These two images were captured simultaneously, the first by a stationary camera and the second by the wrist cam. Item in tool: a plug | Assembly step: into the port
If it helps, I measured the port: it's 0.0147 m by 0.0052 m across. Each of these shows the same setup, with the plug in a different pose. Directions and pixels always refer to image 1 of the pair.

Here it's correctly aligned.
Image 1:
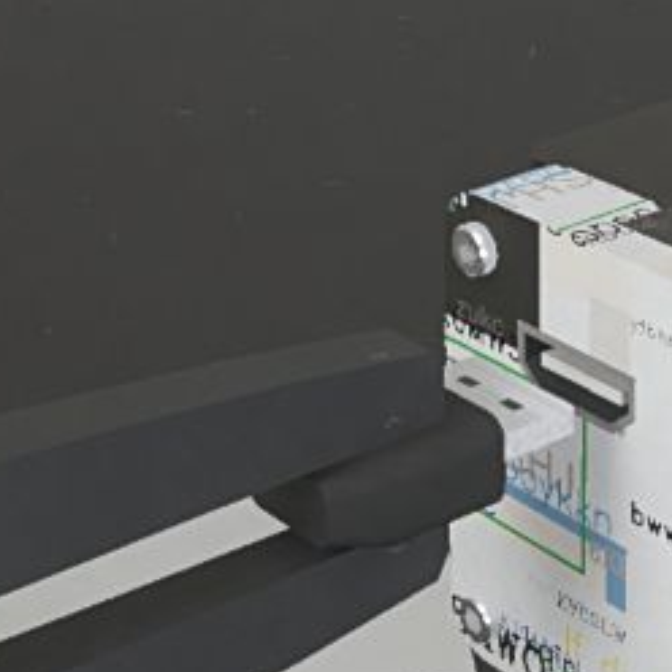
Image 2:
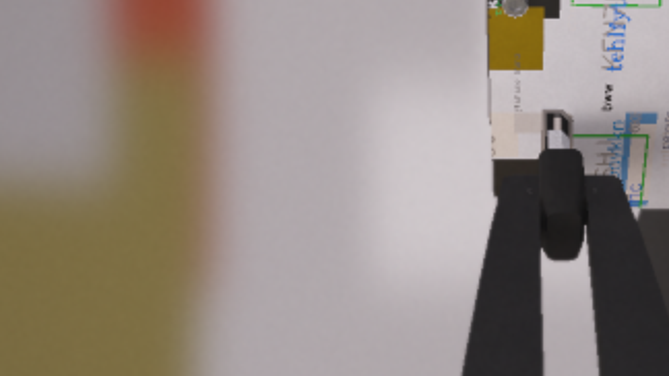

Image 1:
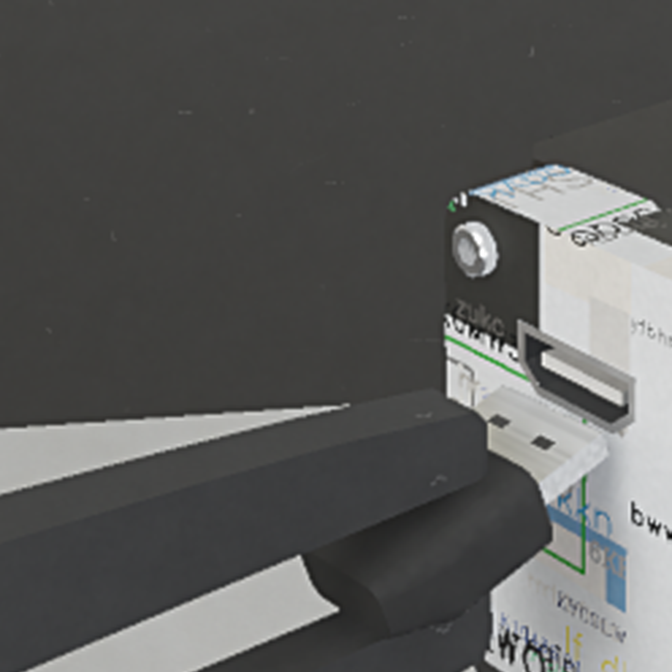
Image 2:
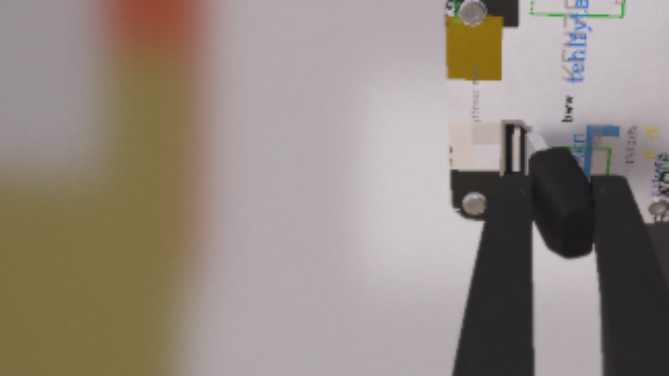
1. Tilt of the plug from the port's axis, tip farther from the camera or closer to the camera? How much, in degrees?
8.6° closer
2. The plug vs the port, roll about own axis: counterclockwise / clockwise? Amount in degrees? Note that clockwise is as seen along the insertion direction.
1.3° counterclockwise
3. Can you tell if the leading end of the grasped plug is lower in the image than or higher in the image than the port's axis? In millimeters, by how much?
3.3 mm lower
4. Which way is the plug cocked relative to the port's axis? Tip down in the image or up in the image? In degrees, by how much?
14.5° up
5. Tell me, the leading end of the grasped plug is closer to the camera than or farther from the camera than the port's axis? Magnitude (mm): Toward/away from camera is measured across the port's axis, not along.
2.6 mm farther
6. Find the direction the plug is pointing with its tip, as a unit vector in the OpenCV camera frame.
[0.75, -0.54, 0.39]
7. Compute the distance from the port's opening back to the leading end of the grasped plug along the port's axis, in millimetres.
1.8

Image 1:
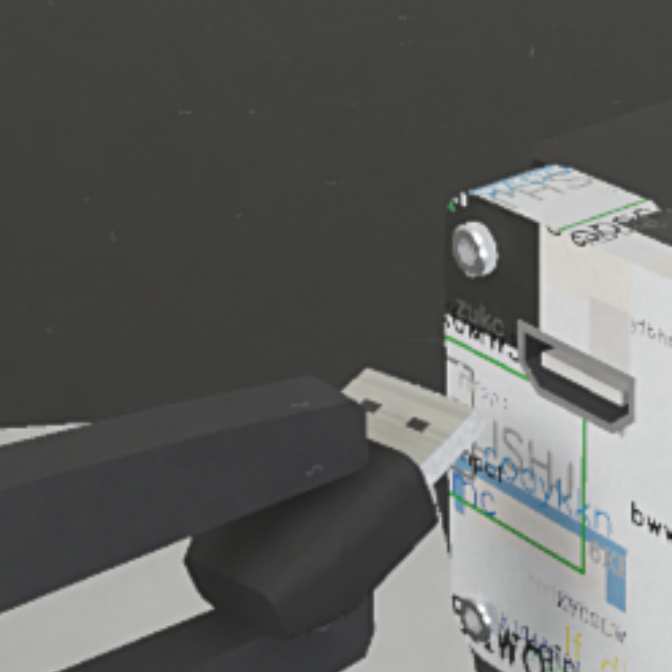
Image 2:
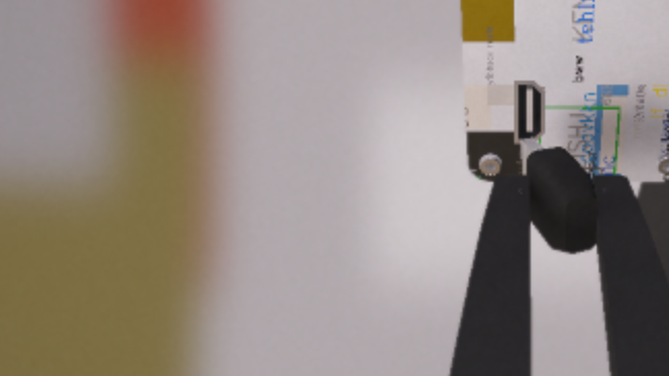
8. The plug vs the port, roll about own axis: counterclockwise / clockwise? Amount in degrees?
0.0°
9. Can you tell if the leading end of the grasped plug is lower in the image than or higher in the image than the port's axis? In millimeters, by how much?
3.0 mm higher
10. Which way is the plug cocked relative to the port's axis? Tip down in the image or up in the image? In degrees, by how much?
21.4° up
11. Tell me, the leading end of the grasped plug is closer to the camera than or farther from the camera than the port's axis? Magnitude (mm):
5.0 mm farther
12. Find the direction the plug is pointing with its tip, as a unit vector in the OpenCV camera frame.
[0.65, -0.62, 0.45]
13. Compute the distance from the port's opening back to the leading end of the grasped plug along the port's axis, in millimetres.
13.0
